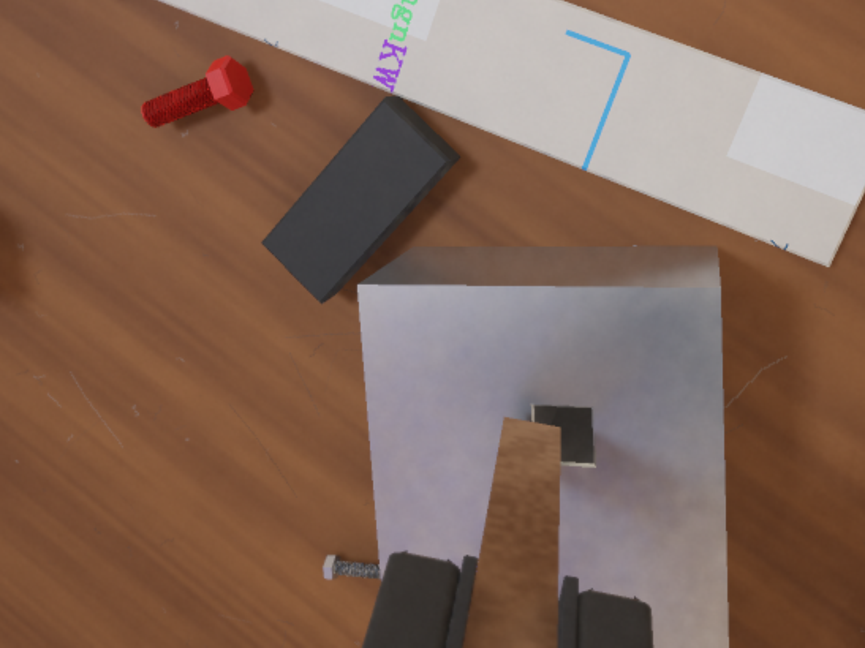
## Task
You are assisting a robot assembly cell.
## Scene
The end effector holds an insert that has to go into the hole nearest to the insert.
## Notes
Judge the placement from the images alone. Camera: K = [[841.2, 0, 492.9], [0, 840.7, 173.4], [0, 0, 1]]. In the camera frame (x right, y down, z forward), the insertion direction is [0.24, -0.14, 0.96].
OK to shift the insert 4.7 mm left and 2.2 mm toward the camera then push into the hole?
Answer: Not yet. That move goes the wrong way. Tilt the insert's rear end 8° left and 4° away from the camera, pivoting on its tip. Turn it 12° counterclockwise, as seen from its rear end. Shift the insert 4.7 mm right and 2.2 mm toward the camera. Then guide it straight in.
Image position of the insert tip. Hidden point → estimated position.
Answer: (527, 447)
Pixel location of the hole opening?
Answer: (563, 435)
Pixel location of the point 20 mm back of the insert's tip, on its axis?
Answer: (521, 512)
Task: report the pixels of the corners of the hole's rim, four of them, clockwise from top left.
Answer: (533, 406), (591, 409), (593, 464), (536, 461)
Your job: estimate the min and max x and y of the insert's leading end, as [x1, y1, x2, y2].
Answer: [499, 419, 556, 475]
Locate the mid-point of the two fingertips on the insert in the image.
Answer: (510, 617)
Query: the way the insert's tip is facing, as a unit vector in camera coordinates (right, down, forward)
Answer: [0.09, -0.13, 0.99]
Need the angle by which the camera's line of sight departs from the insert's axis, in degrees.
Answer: 25
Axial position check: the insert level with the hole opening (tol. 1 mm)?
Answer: No
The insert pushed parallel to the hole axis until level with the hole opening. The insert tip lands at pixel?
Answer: (533, 435)
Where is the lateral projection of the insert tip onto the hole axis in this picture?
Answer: (559, 447)
